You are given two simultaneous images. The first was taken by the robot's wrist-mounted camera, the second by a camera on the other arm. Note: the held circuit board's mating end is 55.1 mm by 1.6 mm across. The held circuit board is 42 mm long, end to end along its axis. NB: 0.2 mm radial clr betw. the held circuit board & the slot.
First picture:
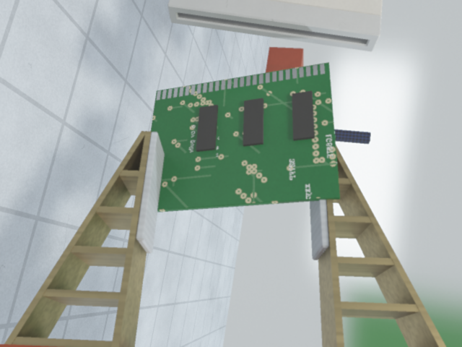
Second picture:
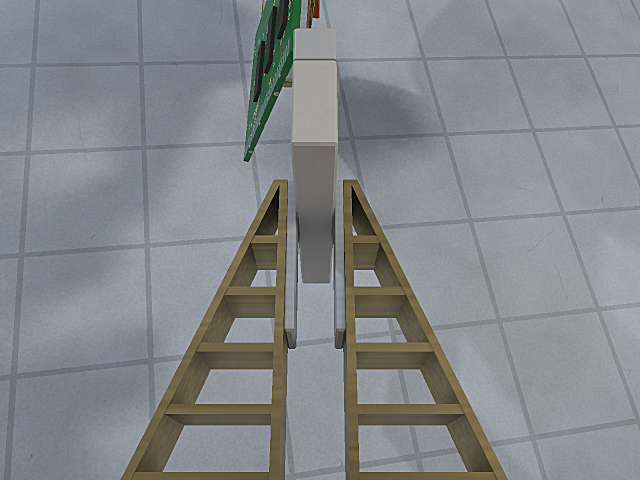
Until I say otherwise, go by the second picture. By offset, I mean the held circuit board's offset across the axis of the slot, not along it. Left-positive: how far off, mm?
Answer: 11.6 mm

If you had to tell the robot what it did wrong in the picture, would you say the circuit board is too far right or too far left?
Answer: I'd say it's too far left.

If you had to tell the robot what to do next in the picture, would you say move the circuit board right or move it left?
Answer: I'd say move it right.

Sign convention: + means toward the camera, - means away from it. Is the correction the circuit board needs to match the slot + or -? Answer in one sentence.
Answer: The correction is +.

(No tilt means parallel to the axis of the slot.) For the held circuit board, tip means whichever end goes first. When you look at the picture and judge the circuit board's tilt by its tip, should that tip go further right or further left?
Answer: The tip should go further right.

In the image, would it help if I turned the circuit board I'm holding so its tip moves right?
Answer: Yes

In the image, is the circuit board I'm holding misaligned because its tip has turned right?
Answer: No

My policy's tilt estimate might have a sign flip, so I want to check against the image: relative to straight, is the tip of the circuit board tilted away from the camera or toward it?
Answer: The tip is tilted away from the camera.

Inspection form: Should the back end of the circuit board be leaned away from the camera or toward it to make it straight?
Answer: The back end should be leaned 8.5° away from the camera.
